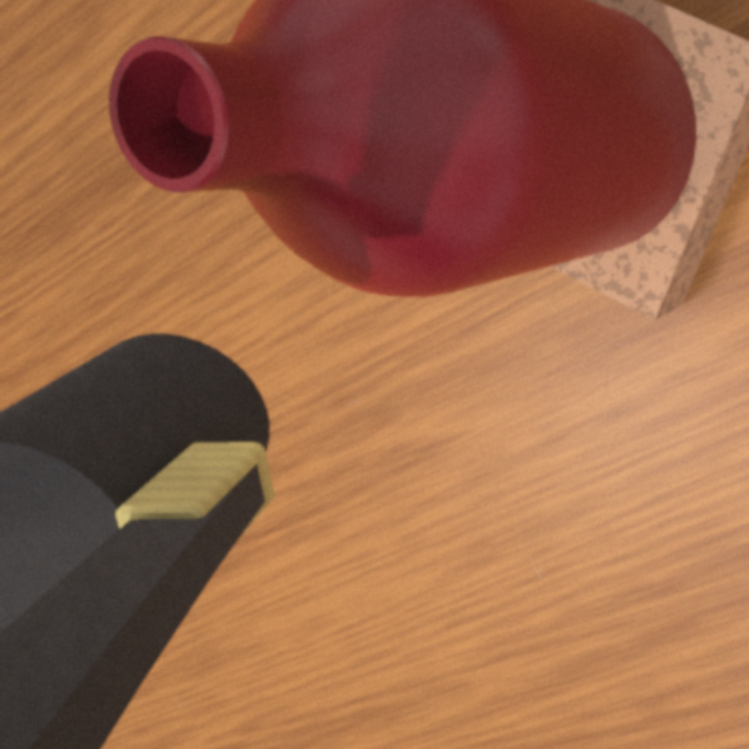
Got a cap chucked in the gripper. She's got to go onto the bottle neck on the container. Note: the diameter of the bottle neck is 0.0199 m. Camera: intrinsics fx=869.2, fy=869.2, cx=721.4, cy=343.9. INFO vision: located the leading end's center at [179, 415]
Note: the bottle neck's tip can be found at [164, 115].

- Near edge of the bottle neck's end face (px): [222, 102]
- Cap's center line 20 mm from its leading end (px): [83, 492]
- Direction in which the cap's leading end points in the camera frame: [-0.03, -0.36, 0.93]
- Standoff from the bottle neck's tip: 4.2 mm
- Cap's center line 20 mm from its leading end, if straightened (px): [27, 465]
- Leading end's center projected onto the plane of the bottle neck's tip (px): [206, 406]
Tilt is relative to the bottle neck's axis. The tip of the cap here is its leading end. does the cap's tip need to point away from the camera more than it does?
no
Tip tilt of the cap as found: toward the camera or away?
As found, the tip is tilted 17.2° away from the camera.
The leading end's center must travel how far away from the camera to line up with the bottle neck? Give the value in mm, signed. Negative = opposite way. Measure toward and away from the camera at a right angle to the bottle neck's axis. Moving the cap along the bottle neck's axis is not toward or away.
-5.6
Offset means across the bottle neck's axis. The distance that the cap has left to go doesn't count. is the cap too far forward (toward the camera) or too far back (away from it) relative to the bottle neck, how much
too far back, 5.6 mm
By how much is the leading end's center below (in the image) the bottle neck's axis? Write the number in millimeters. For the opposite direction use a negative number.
+39.2
